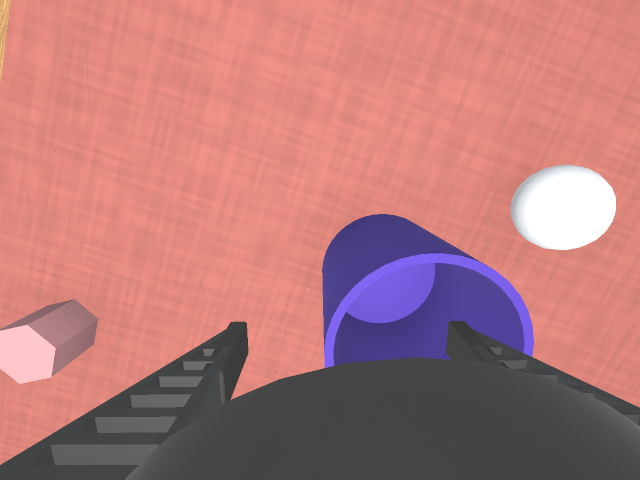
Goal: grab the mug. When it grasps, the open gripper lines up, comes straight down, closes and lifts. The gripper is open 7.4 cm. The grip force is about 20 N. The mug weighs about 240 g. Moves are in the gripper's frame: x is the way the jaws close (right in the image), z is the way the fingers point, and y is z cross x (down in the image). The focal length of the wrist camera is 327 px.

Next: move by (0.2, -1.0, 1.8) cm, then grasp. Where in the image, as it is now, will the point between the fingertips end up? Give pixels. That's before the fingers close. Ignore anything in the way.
(348, 293)

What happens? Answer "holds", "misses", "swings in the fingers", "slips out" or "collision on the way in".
holds
